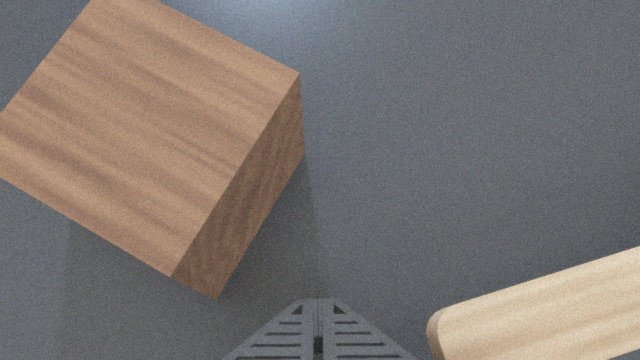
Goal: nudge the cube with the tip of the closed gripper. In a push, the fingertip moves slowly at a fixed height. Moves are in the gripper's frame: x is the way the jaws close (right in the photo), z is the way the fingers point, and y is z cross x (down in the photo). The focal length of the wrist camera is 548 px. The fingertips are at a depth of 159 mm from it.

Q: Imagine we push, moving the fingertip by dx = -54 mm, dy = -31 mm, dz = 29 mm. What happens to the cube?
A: It slides, and turns clockwise by about 40° (seen from above).
